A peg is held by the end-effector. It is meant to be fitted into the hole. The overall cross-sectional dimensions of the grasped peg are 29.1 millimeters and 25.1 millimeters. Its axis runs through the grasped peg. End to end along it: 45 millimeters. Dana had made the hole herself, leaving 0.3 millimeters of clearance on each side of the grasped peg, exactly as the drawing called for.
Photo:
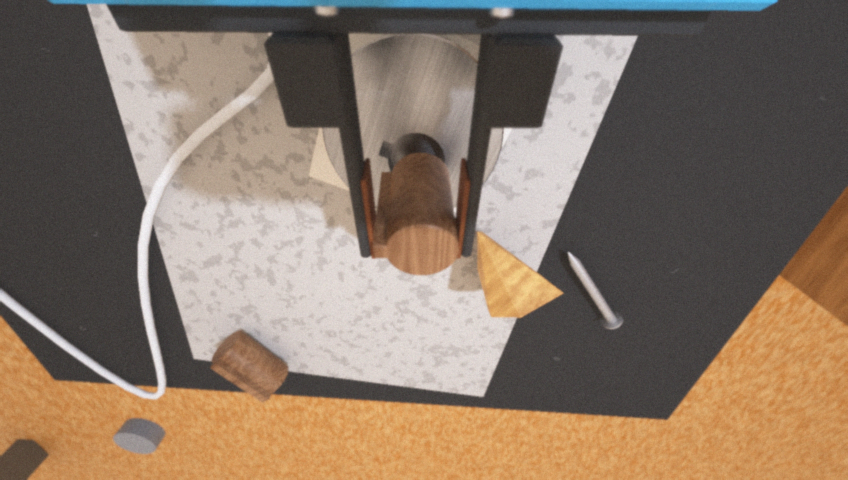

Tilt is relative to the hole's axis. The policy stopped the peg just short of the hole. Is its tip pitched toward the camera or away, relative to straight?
Its tip is pitched toward the camera.
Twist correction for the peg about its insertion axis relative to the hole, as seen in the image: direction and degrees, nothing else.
clockwise 20°
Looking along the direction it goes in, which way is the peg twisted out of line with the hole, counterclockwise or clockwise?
It's twisted 20° counterclockwise out of line.
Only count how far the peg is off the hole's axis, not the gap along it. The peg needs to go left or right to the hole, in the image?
Left
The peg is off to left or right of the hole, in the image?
Right
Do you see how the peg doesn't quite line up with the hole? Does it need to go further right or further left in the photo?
It needs to go further left.
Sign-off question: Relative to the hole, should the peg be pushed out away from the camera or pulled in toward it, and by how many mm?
In toward the camera, 3.5 mm
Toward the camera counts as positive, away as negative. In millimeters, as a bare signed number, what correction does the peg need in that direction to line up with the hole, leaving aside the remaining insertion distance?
3.5
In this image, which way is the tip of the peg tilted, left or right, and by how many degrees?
Left, 5 degrees
